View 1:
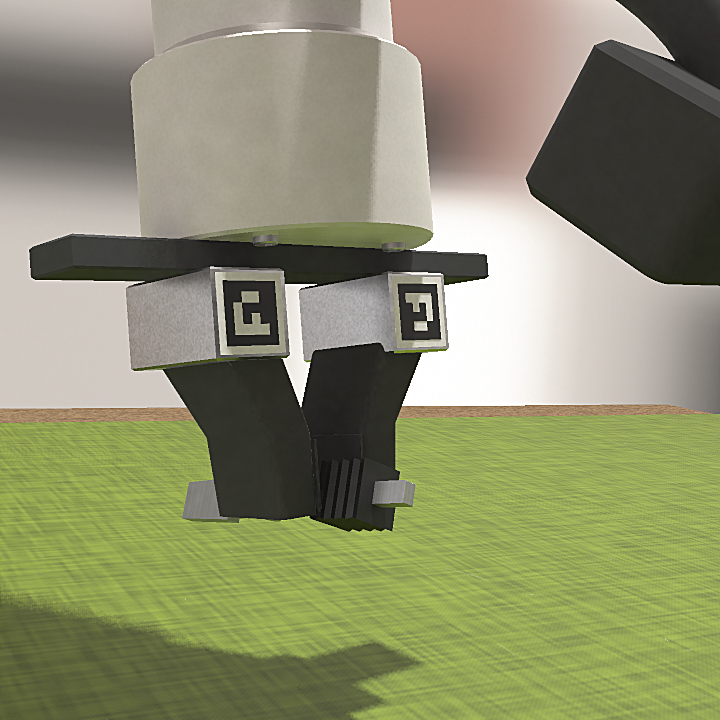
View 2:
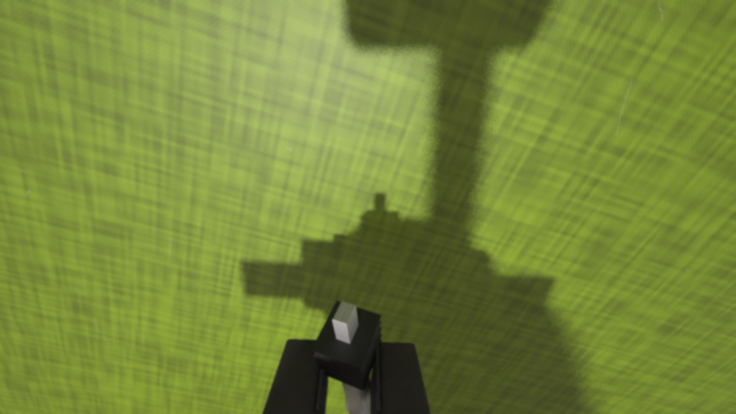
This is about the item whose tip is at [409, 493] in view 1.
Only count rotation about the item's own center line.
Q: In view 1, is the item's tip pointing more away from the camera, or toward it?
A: Toward

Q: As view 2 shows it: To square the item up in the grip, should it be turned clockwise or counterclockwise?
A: Counterclockwise

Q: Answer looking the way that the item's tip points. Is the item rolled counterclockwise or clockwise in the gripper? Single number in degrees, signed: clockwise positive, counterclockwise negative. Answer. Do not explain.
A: -21

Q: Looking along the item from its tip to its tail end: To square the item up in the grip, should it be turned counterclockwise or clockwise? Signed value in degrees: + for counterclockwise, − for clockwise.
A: 21
